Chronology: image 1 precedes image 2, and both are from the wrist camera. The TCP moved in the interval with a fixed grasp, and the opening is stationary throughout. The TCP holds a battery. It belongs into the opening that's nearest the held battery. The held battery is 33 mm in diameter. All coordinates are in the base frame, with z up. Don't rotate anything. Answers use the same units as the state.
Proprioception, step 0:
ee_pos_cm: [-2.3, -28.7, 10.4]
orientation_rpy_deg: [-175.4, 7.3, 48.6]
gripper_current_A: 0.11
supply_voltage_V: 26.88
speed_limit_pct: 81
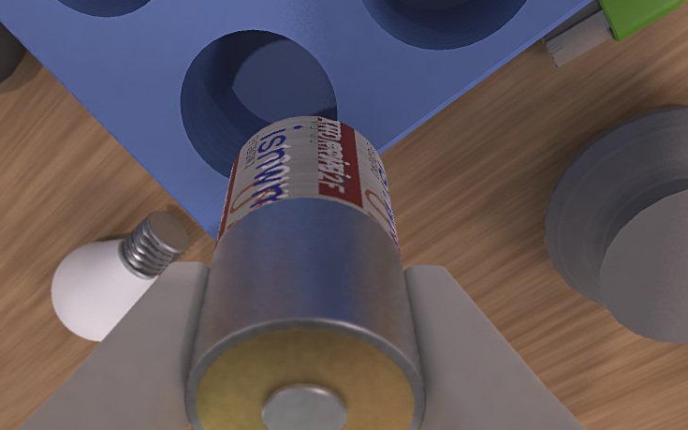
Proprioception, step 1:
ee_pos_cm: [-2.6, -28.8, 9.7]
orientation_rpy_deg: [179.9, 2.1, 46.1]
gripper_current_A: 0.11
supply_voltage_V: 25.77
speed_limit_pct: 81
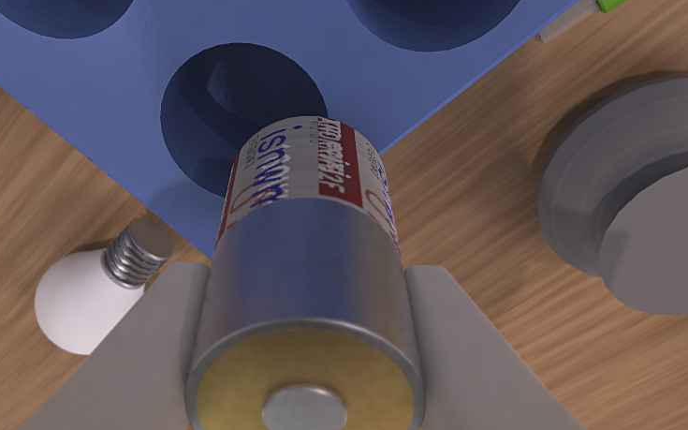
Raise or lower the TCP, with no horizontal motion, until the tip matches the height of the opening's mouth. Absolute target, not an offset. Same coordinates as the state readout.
[-2.6, -28.8, 9.0]

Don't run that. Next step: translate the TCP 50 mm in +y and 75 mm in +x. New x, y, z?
[4.9, -23.8, 9.7]
